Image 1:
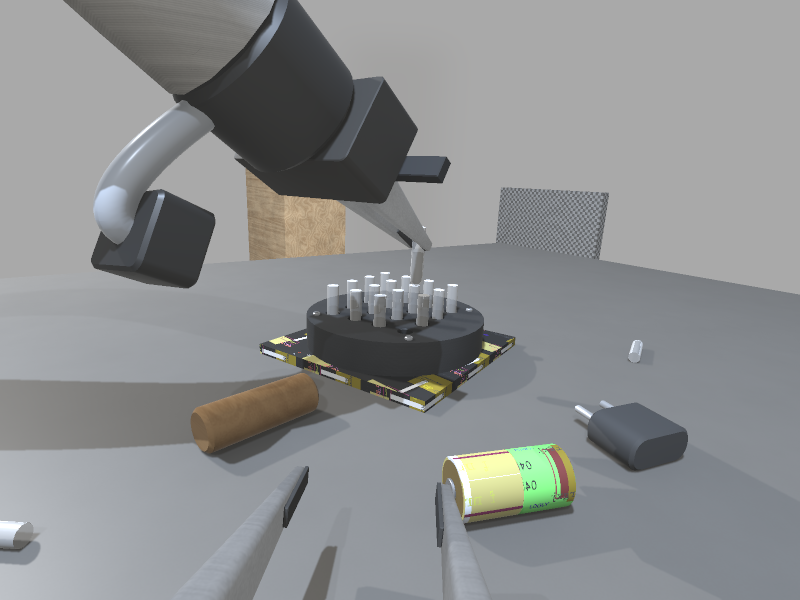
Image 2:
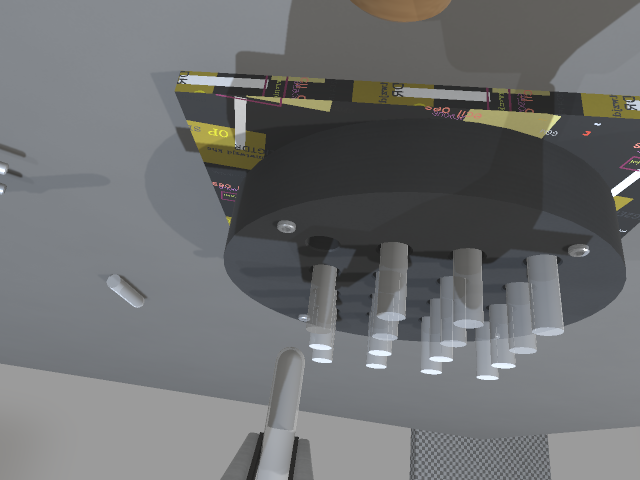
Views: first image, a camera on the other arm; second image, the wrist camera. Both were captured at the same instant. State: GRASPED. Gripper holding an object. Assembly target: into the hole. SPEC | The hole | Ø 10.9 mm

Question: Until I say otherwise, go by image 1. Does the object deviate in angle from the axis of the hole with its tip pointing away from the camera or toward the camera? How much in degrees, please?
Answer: away, 0.6 degrees

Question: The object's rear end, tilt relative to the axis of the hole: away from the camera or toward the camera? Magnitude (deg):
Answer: toward, 0.6 degrees

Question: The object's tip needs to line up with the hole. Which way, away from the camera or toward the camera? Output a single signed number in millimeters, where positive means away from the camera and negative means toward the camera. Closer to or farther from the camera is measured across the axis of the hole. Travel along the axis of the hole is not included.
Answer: 1

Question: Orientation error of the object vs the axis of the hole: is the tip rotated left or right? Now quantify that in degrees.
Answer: left, 0.8 degrees
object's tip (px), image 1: x=415, y=285
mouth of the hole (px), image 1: x=405, y=331
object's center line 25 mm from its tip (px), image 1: x=418, y=249
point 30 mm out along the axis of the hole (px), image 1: x=407, y=290
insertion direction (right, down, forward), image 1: [-0.04, 0.97, 0.25]
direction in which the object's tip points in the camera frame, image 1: [-0.06, 0.96, 0.27]
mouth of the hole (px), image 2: x=323, y=244
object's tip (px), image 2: x=292, y=347
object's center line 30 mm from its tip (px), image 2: x=276, y=455
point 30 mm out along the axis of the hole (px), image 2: x=312, y=334
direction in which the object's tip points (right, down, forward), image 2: [0.13, -0.89, 0.44]
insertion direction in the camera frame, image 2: [0.11, -0.89, 0.44]
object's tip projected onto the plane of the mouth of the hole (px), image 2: x=306, y=245
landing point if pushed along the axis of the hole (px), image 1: x=413, y=332

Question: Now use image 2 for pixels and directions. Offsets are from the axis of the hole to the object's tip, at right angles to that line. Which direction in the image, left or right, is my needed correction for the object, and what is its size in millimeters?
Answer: Right, 5 mm

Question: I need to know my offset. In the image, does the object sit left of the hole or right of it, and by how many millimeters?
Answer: Left of it, 5 mm
